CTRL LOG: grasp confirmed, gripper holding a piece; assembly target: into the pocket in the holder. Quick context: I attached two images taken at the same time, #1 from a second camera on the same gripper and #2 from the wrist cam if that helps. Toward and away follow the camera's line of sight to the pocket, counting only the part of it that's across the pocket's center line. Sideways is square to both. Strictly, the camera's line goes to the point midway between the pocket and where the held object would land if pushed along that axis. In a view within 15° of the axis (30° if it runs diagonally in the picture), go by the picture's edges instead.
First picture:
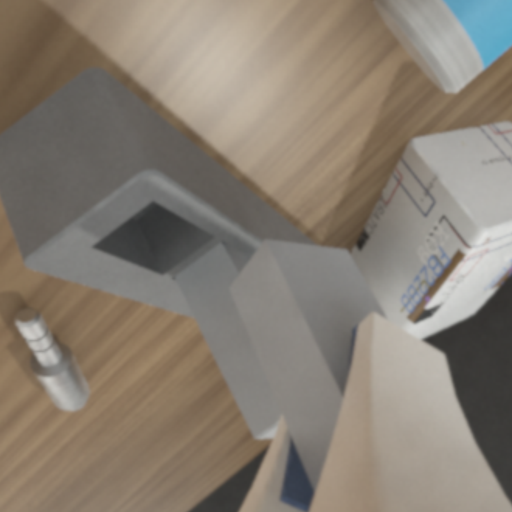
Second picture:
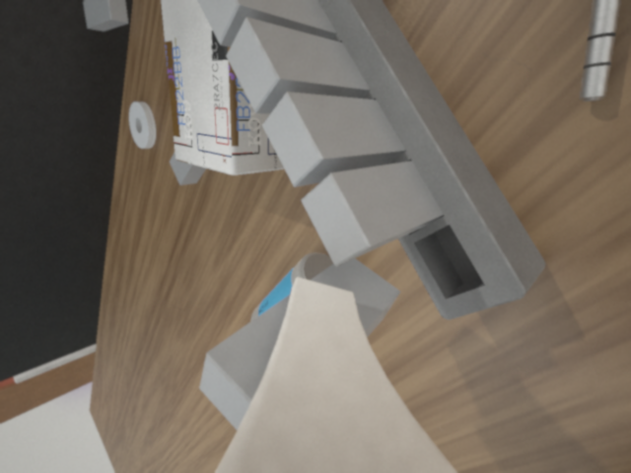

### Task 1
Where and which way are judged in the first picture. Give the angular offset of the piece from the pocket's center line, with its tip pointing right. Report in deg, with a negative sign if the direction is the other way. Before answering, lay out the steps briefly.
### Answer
Tip at (289, 266)
20 mm back along its center line: (329, 345)
If it were straight, that would be at (337, 345)
The difference has a component of 8.0 px left
At about 5.25 px/mm, that's 8.0 / 5.25 = 1.5 mm
Its back end leans asin(1.5 / 20) = 4° that way, so its tip points right
So: 4
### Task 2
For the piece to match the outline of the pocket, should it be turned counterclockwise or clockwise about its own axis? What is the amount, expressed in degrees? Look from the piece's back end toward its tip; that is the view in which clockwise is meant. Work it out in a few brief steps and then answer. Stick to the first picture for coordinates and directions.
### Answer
Across its tip, its midline runs from (273, 286) to (306, 244)
Matched to the pocket, that would run from (263, 283) to (315, 248)
So it's rolled about 27° counterclockwise
So: Clockwise, 27°
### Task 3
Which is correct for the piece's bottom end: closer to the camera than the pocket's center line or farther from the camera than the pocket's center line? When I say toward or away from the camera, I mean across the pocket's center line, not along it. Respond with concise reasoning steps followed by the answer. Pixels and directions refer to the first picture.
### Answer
The first picture: tip at (289, 266), pocket at (158, 241)
The second picture: tip at (366, 285), pocket at (447, 262)
Let g be the gap along the axis, d the offset away from the first picture's camera, and s the offset to the right in the first picture
s ≈ 21.1 mm
In the first picture it looks 15.2 mm out along the axis: 0.83 g + 0.56 d - 0.06 s = 15.2
In the second picture it looks -9.2 mm across the axis (down is positive): -0.88 d - 0.47 s = -9.2
Solving: g = 20.4 mm, d = -0.8 mm
So: Closer
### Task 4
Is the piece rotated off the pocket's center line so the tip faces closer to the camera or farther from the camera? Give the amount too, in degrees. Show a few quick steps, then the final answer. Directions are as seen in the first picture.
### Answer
If it were straight, the piece would be seen about 64° from end-on
It's seen about 57° from end-on
Its back end leans 64 - 57 = 7° closer to the camera, so its tip points farther from the camera
So: Farther, 7°
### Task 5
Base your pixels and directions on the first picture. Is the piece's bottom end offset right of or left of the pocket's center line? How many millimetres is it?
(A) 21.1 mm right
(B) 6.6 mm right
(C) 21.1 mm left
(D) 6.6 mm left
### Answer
A
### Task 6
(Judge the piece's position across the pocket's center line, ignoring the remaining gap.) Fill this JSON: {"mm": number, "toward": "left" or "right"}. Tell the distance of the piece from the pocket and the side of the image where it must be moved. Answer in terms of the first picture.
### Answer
{"mm": 21.1, "toward": "left"}
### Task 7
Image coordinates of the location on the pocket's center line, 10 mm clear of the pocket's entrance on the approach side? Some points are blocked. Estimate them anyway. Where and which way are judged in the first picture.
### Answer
(176, 277)
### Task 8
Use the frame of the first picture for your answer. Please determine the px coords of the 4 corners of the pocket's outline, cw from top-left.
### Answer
(90, 247), (153, 200), (215, 236), (163, 275)
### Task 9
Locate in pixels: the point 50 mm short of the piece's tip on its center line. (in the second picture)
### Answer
(268, 374)
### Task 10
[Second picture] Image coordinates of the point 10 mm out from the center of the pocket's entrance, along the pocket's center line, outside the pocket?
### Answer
(435, 271)
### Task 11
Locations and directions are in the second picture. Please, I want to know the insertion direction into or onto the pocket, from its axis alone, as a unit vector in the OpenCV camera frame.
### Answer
[0.67, -0.23, 0.70]
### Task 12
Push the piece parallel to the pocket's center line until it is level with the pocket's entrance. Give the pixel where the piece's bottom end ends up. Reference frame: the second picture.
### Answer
(395, 268)
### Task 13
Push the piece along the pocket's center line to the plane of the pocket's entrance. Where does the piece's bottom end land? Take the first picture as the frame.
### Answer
(246, 195)
